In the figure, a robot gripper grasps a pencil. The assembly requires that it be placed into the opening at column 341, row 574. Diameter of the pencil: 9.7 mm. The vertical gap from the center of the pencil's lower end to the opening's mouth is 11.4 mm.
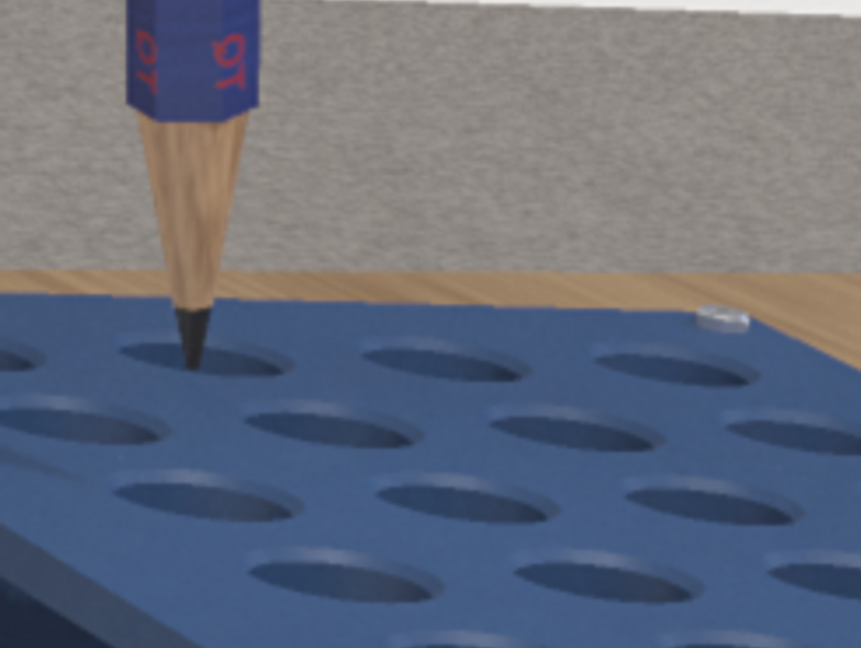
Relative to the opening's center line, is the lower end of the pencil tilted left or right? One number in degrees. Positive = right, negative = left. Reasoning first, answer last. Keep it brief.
Lower end at (193, 368)
20 mm back along its center line: (193, 111)
If it were straight, that would be at (233, 106)
The difference has a component of 38.4 px left
At about 13.77 px/mm, that's 38.4 / 13.77 = 2.8 mm
Its tail end leans asin(2.8 / 20) = 8° that way, so its lower end points right
Answer: +8
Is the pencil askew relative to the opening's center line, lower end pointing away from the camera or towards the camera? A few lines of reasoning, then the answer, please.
If it were straight, the pencil would be seen about 78° from end-on
It's seen about 71° from end-on
Its tail end leans 78 - 71 = 7° towards the camera, so its lower end points away from the camera
Answer: Away
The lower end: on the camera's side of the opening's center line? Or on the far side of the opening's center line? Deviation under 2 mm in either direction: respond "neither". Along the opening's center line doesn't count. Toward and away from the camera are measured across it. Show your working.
Lower end at (193, 368), opening at (341, 574)
Gap along the axis ≈ 11.4 mm
Pushed straight in, it lands at (170, 516)
Its miss has a component of 35.1 px away from the camera
Scale that way ≈ 3.17 px/mm
Offset = 35.1 / 3.17 = 11.1 mm
Answer: Far side
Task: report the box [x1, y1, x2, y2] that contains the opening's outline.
[249, 550, 433, 599]
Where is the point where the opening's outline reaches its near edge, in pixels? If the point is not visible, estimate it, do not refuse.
(339, 596)
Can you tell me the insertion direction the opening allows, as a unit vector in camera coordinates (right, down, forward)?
[-0.17, 0.98, 0.13]
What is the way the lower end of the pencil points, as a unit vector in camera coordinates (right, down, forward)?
[-0.05, 0.96, 0.27]
